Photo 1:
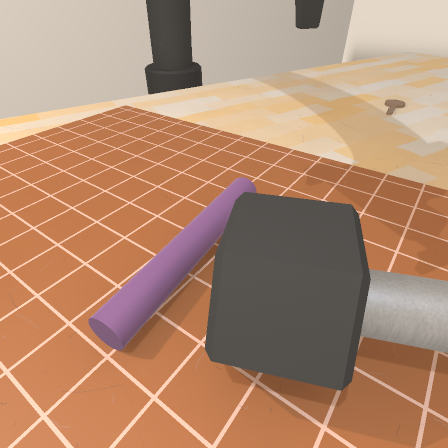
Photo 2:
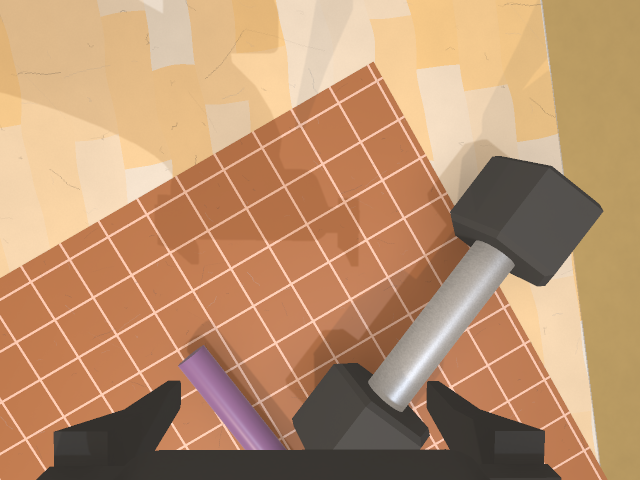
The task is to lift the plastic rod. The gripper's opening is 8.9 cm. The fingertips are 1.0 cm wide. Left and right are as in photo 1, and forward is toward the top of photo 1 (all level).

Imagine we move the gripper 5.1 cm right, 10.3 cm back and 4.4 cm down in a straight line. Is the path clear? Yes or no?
Yes
